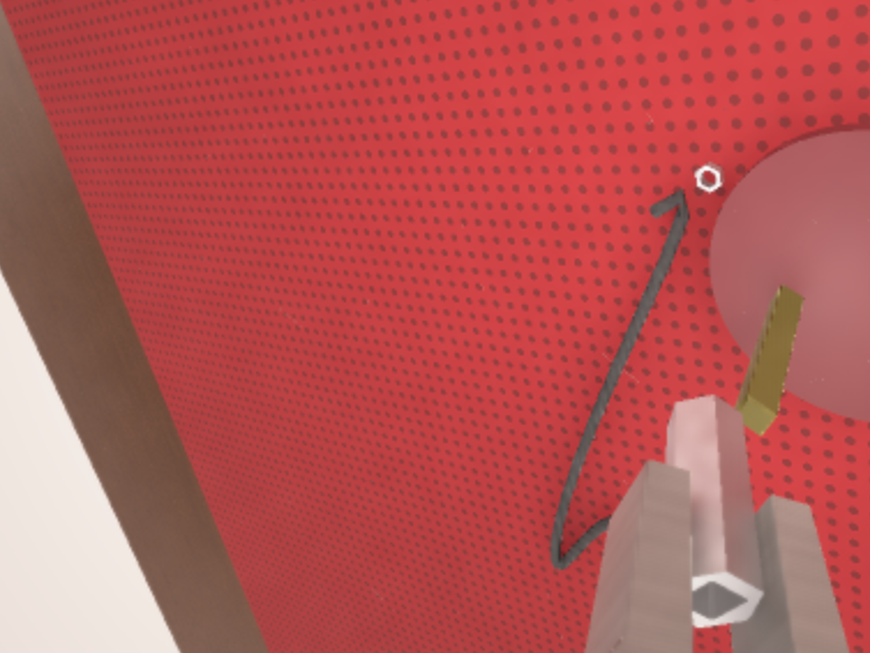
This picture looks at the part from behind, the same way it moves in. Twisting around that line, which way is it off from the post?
Clockwise.
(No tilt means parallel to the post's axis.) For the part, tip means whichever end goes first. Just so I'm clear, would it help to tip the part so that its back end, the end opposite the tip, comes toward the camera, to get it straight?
Yes
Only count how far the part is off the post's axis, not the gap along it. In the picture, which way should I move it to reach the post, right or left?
right
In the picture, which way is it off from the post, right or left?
left
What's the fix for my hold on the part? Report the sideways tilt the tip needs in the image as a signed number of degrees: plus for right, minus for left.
21°
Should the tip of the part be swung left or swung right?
It should be swung right.
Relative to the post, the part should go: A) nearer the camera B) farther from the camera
B
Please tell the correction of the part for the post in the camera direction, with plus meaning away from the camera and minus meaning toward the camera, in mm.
+3.0 mm
